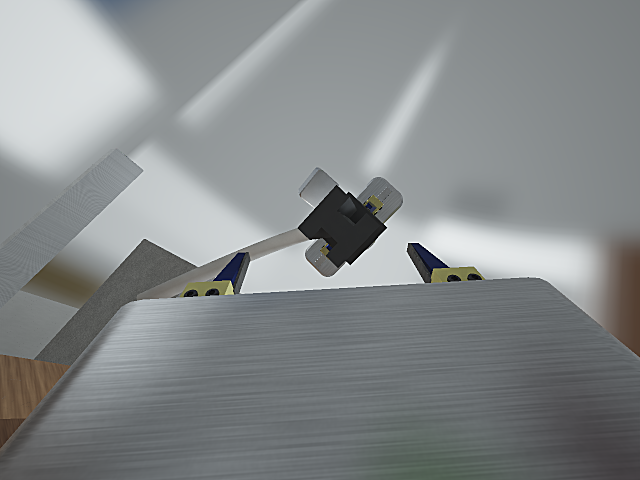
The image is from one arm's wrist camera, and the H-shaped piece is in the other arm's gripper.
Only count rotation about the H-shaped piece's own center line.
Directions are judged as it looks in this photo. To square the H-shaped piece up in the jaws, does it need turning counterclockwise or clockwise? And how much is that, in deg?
0.0 deg
